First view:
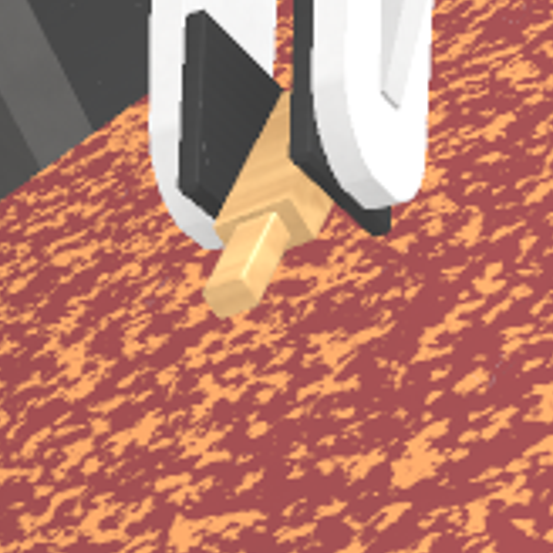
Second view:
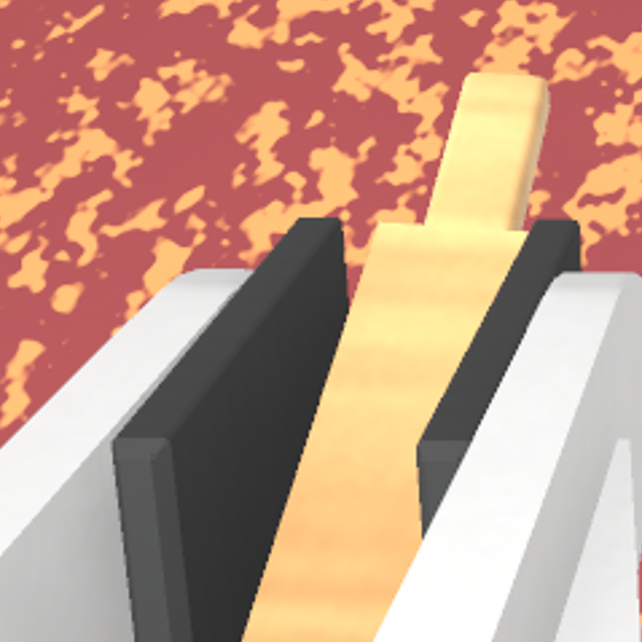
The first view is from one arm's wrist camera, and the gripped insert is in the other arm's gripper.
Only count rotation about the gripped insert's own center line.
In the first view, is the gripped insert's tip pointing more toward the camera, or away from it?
toward
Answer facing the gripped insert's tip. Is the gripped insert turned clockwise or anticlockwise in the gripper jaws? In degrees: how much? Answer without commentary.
anticlockwise, 6.2°
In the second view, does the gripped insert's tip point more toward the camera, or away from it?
away
